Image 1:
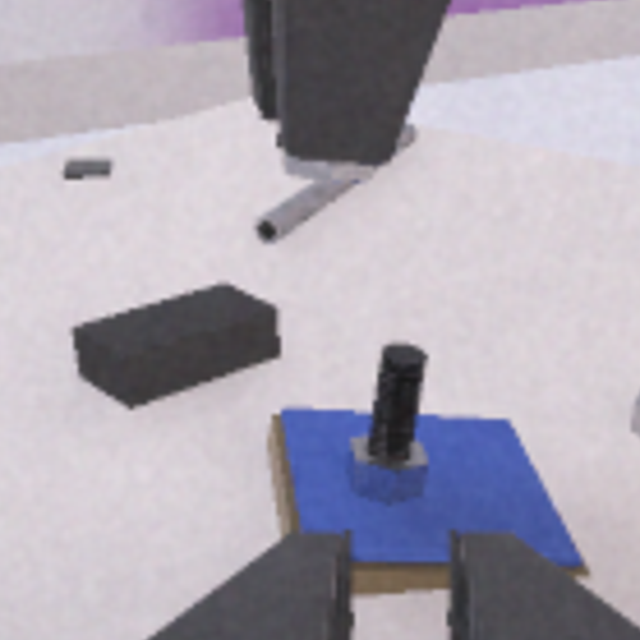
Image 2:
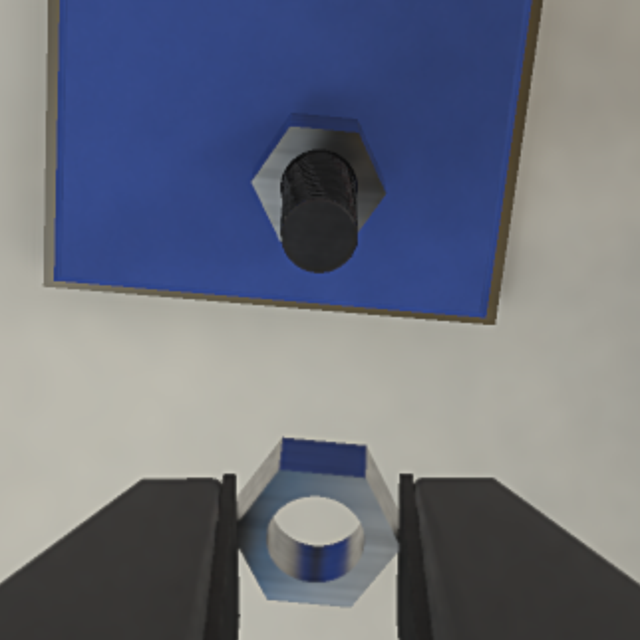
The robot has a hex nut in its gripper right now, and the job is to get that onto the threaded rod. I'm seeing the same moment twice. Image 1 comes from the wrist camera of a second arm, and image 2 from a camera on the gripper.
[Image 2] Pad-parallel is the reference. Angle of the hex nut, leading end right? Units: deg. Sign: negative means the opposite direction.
2
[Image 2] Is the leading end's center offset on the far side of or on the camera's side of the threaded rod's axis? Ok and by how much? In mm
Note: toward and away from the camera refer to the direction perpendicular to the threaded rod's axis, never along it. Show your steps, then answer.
Image 2: leading end at x=318, y=504, threaded rod at x=319, y=236
Image 1: leading end at x=325, y=171, threaded rod at x=404, y=351
Let g be the gap along the axis, d the offset away from image 2's camera, and s the offset to the right in image 2
s ≈ -0.2 mm
In image 2 it looks 23.6 mm out along the axis: 0.28 g + 0.96 d = 23.6
In image 1 it looks 23.8 mm out along the axis: 0.92 g - 0.12 d - 0.36 s = 23.8
Solving: g = 27.9 mm, d = 16.4 mm
Answer: Far side, 16.4 mm
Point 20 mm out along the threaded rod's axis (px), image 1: x=423, y=231
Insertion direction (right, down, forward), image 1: [-0.14, 0.81, 0.57]
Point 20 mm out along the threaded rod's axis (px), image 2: x=319, y=301
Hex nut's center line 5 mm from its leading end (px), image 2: x=316, y=530
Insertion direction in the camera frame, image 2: [0.01, -0.46, 0.89]
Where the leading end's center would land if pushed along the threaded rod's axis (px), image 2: x=317, y=389
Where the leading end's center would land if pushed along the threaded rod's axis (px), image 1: x=307, y=348
